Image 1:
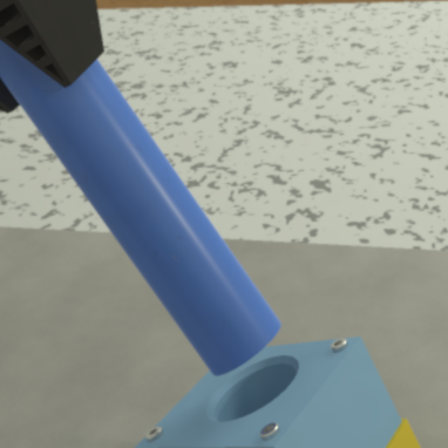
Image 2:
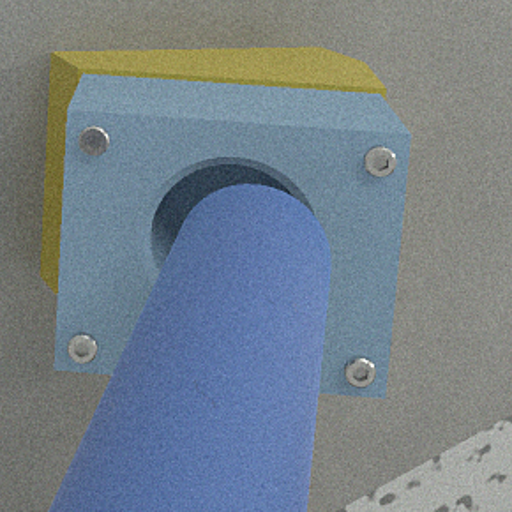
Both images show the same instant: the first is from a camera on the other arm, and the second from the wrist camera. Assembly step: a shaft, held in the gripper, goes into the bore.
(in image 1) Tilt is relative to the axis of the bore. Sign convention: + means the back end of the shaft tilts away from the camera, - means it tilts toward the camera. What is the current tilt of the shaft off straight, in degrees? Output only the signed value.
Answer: +6
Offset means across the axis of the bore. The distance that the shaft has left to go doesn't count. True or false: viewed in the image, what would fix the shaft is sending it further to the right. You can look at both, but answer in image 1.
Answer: False
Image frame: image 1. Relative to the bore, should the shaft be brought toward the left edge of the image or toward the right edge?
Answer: It should be brought toward the left edge.
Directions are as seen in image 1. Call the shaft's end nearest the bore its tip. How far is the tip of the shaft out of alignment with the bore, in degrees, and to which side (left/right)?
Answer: 7 degrees, right
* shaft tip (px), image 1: (246, 347)
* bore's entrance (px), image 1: (252, 387)
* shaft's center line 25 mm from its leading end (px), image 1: (204, 287)
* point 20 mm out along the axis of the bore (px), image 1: (226, 337)
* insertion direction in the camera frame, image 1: [0.41, 0.89, 0.18]
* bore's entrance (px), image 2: (229, 243)
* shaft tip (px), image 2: (252, 257)
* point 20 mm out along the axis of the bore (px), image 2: (233, 283)
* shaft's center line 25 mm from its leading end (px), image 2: (236, 316)
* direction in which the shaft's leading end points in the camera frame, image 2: [0.24, -0.17, 0.96]
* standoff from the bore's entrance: 13.8 mm
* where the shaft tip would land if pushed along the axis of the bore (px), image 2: (248, 232)
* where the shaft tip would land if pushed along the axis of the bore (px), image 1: (264, 381)
